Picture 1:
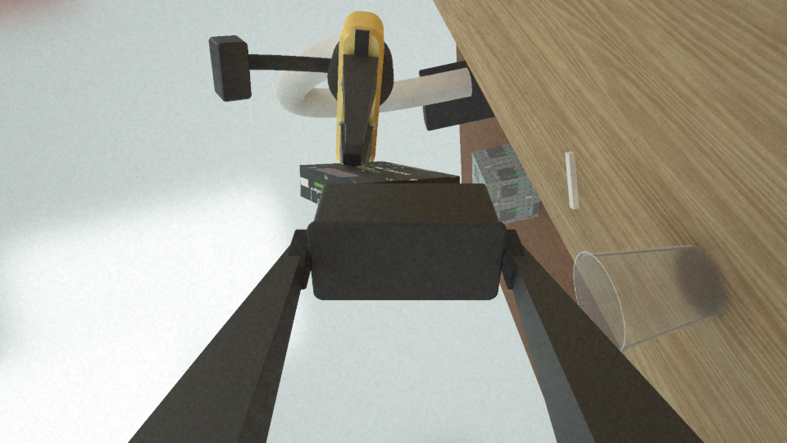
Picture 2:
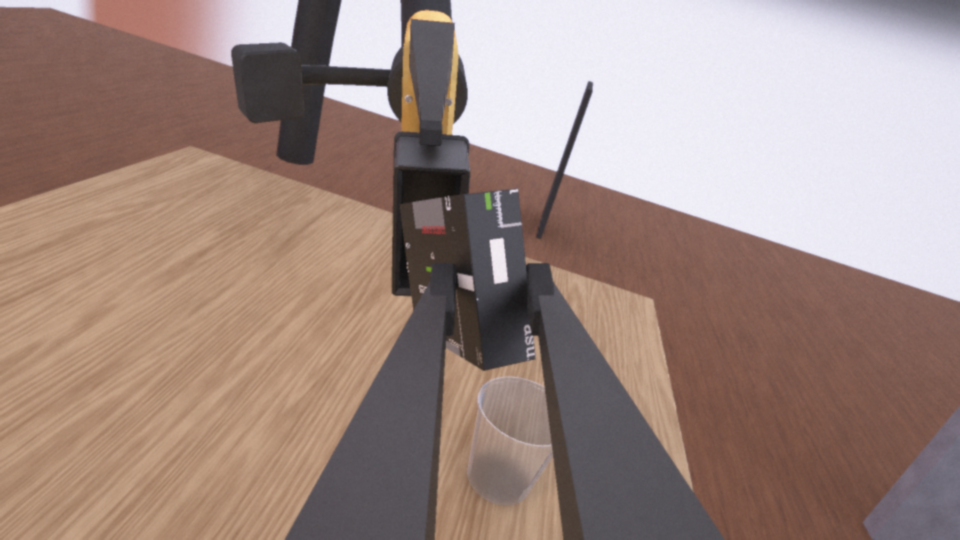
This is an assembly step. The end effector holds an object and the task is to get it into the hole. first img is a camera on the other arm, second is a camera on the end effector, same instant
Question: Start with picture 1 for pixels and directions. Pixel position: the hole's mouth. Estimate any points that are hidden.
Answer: (404, 216)
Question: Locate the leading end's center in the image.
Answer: (413, 199)
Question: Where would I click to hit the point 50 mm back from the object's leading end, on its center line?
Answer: (365, 184)
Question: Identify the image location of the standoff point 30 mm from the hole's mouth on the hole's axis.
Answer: (403, 186)
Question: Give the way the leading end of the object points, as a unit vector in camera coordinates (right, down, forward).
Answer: [0.50, 0.20, -0.84]
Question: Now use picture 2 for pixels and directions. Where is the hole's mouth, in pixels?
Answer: (428, 237)
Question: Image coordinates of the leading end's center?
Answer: (427, 264)
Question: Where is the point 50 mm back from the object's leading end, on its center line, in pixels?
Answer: (466, 272)
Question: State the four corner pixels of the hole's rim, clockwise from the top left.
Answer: (401, 173), (461, 177), (451, 292), (398, 290)
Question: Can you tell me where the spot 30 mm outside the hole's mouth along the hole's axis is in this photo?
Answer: (428, 274)
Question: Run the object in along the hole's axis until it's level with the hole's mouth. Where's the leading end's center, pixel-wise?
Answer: (427, 245)
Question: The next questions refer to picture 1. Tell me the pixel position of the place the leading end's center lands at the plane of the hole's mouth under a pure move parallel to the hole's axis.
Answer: (414, 216)
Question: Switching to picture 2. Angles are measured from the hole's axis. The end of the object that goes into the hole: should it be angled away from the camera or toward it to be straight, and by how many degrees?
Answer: Toward the camera, 31°
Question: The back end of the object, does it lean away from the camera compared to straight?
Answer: No
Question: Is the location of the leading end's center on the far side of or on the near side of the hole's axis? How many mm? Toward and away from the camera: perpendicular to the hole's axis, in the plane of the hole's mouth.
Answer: Far side, 5 mm
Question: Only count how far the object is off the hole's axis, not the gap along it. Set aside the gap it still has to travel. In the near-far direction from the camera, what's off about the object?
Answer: It's too far from the camera.
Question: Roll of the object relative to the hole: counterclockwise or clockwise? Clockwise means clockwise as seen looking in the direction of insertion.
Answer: Counterclockwise
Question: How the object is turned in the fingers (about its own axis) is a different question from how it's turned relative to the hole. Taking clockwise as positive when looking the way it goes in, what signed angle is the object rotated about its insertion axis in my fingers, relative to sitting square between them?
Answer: -7°
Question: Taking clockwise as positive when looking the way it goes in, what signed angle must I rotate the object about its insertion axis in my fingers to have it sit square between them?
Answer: 7°
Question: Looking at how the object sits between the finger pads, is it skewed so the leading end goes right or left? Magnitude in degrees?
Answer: Left, 21 degrees
